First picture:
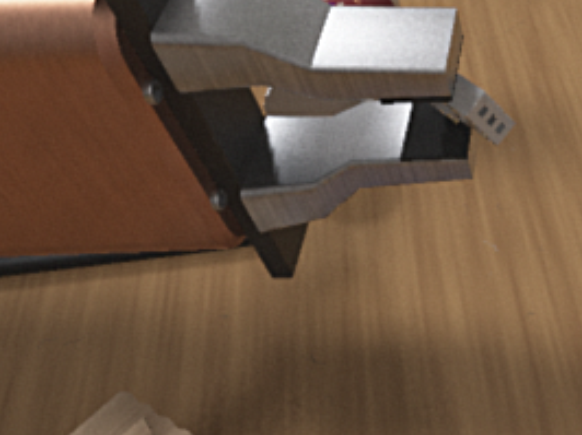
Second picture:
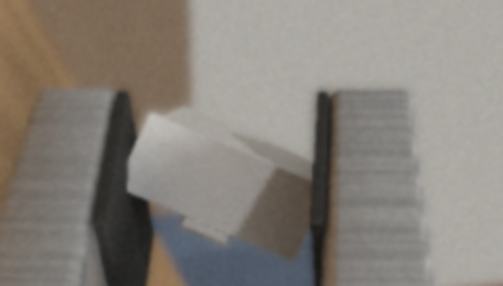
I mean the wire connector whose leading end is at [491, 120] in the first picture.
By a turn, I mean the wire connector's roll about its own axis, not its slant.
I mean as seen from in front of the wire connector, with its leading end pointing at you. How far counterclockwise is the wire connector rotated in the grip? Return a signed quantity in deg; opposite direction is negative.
23

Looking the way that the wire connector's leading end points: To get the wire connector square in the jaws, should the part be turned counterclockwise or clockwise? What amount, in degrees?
counterclockwise, 23 deg

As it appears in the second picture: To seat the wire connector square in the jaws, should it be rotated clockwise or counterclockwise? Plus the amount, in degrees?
counterclockwise, 23 deg

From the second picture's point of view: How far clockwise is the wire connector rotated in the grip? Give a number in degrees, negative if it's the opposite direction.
23
